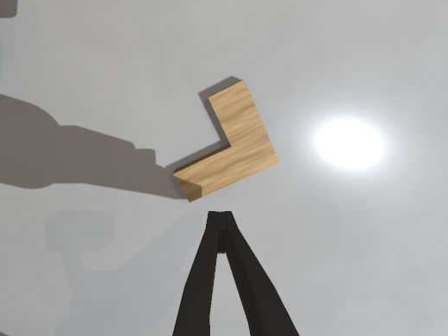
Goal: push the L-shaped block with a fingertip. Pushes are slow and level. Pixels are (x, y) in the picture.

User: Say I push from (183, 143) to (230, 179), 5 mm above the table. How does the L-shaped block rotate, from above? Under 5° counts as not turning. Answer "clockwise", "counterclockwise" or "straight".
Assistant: counterclockwise

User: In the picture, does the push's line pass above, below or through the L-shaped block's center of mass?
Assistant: Below it

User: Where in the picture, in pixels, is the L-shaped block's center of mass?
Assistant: (228, 148)

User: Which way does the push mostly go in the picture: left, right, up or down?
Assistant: right
